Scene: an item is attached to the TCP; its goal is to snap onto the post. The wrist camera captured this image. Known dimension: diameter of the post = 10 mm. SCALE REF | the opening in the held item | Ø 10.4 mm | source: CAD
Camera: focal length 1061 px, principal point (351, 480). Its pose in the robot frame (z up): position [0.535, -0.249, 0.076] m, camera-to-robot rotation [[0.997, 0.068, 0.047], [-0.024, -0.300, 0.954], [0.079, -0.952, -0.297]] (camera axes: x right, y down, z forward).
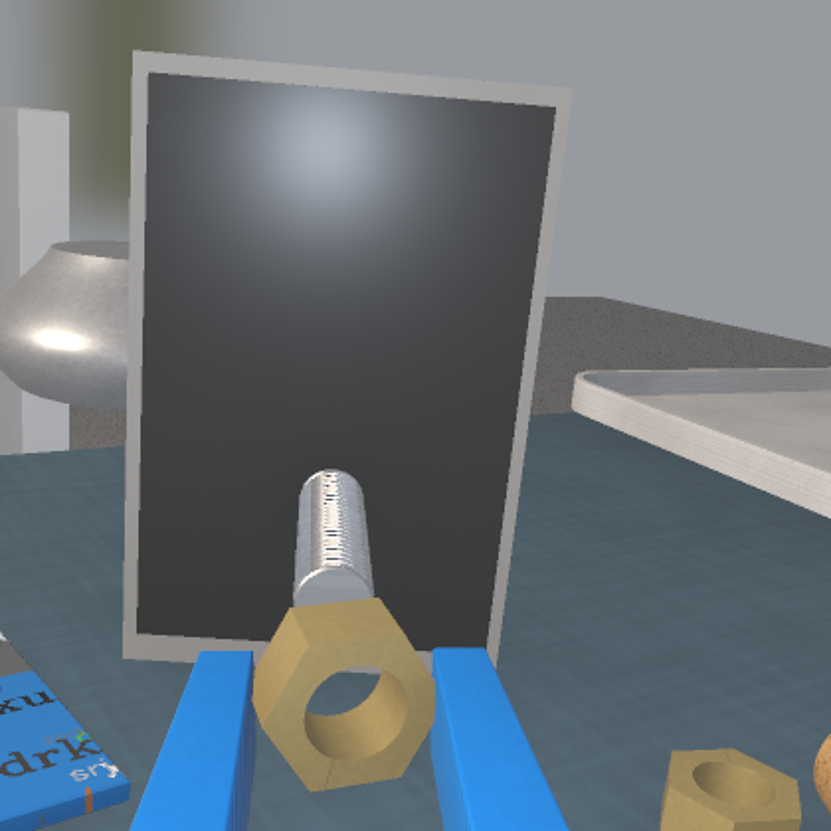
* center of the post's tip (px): (334, 605)
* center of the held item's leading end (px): (334, 671)
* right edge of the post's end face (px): (374, 604)
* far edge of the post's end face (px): (334, 641)
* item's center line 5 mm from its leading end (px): (346, 695)
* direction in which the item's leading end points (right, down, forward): [-0.27, -0.32, 0.91]
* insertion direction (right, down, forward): [-0.02, -0.30, 0.95]
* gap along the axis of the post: 16.6 mm
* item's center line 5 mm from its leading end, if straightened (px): (334, 695)
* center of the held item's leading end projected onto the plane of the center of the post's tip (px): (333, 605)
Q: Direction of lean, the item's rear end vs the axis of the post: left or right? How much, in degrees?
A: 14 degrees right
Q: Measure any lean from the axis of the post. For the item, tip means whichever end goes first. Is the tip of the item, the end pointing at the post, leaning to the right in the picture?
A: No
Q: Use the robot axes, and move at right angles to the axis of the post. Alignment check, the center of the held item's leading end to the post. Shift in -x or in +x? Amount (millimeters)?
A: 0.1 mm +x
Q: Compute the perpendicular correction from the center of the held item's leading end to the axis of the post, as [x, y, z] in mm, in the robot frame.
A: [0.1, 0.0, 0.1]
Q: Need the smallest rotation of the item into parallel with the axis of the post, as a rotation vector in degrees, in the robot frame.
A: [0, 0, -14]
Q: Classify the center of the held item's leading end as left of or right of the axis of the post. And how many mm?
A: 0.1 mm left
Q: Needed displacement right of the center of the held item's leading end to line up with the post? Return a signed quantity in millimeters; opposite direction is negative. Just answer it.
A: 0.1
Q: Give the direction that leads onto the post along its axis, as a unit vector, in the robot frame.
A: [0.00, 1.00, 0.00]
